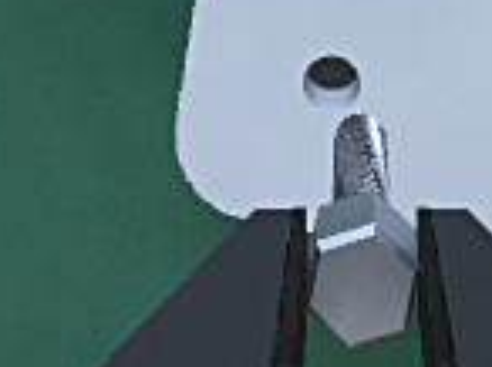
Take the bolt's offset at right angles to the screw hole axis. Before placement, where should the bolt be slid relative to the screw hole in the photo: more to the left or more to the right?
It should be slid more to the left.

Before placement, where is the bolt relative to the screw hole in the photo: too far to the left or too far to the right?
It's too far to the right.

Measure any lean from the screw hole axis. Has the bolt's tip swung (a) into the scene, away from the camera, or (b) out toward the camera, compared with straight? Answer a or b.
a
